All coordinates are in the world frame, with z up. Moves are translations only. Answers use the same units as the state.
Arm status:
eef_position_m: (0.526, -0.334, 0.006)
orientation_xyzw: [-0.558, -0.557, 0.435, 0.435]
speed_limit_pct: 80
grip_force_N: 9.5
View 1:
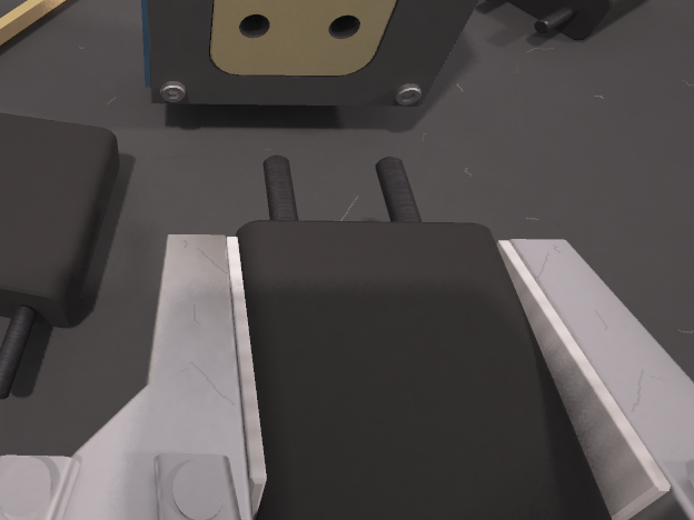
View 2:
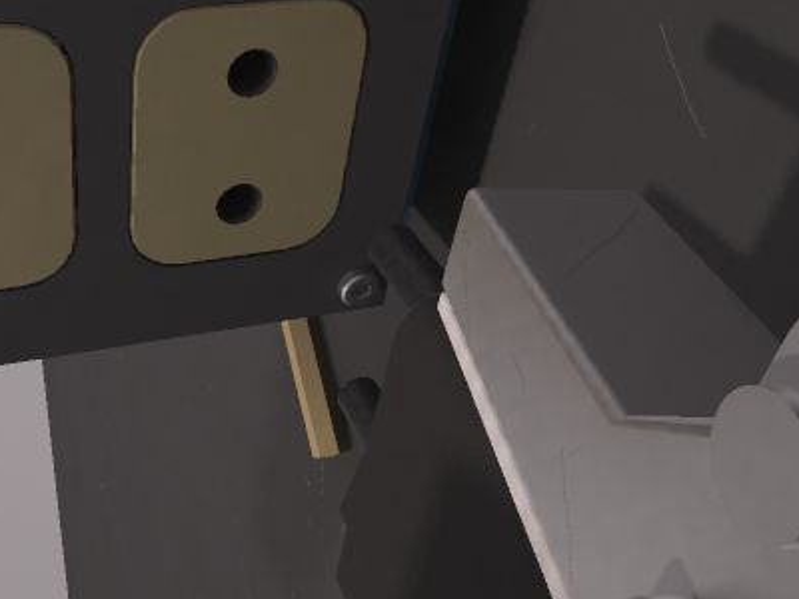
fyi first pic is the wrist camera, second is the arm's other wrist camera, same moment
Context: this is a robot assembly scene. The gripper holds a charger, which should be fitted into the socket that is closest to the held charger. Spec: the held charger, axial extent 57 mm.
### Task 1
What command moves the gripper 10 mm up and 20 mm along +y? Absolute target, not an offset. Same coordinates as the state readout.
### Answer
(0.526, -0.314, 0.016)
